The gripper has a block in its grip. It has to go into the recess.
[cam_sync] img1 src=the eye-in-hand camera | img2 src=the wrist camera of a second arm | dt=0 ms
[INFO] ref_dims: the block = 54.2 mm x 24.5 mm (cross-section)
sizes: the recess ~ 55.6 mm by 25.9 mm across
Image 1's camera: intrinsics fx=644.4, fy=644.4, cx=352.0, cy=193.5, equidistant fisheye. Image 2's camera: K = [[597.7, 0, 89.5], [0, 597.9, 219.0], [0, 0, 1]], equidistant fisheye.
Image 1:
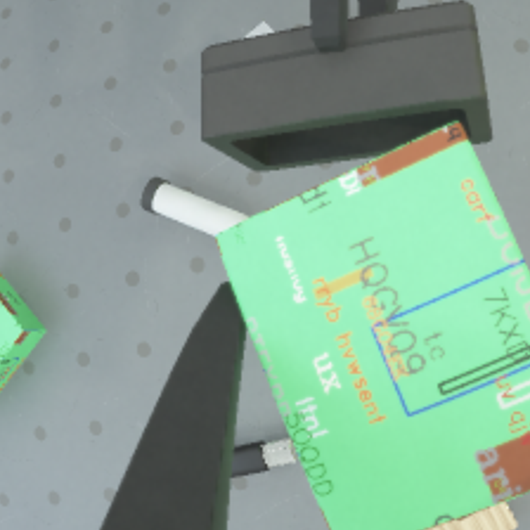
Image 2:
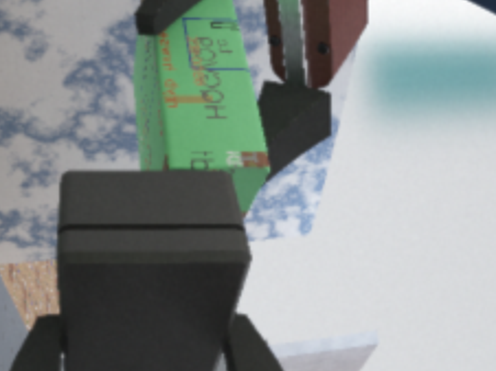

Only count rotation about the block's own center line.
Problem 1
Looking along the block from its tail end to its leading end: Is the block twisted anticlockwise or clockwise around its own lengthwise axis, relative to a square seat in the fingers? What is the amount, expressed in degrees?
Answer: anticlockwise, 15.6°
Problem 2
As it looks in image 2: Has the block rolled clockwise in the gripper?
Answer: yes
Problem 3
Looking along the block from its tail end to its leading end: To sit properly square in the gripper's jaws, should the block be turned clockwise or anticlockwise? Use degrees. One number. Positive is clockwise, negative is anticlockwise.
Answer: 15.6
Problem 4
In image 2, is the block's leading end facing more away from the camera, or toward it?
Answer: toward
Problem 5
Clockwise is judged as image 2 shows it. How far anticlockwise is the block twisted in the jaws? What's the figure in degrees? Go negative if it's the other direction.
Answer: -15.6
